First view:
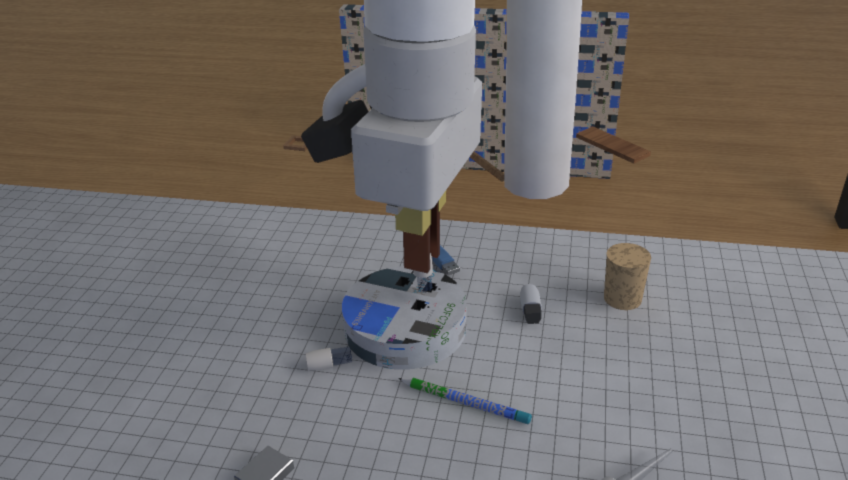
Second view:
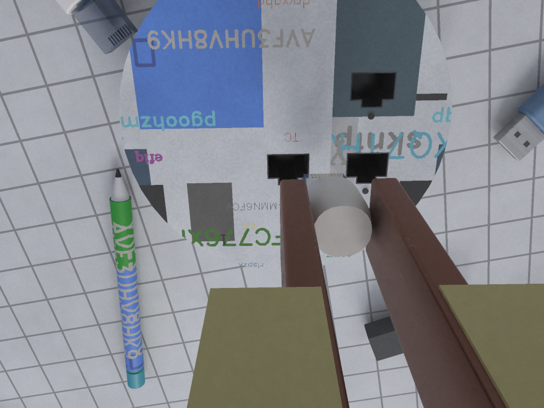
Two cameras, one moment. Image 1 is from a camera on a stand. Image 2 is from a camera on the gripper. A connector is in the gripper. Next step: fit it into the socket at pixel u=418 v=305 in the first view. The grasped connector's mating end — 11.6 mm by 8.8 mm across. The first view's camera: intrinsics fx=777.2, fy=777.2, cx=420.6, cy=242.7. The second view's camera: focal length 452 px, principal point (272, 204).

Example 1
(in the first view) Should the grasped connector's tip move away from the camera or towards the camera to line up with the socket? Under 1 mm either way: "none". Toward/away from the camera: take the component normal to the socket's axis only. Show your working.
The first view: tip at (424, 288), socket at (418, 305)
The second view: tip at (322, 184), socket at (288, 166)
Let g be the gap along the axis, d the offset away from the first view's camera, and s the offset to the right in the first view
s ≈ 5.7 mm
In the first view it looks 13.2 mm out along the axis: 0.78 g + 0.62 d = 13.2
In the second view it looks 9.4 mm across the axis (right is positive): 0.96 d + 0.27 s = 9.4
Solving: g = 10.4 mm, d = 8.2 mm
Answer: towards

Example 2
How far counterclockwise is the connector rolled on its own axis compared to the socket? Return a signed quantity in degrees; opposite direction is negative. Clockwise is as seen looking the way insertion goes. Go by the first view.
0
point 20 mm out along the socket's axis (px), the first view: (417, 285)
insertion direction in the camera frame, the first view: [0.03, 0.83, 0.56]
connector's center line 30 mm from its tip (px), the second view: (339, 224)
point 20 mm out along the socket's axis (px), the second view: (291, 190)
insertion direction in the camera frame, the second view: [-0.01, -0.40, 0.92]
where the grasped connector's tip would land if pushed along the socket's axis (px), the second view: (319, 172)
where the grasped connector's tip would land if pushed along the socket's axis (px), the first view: (425, 298)
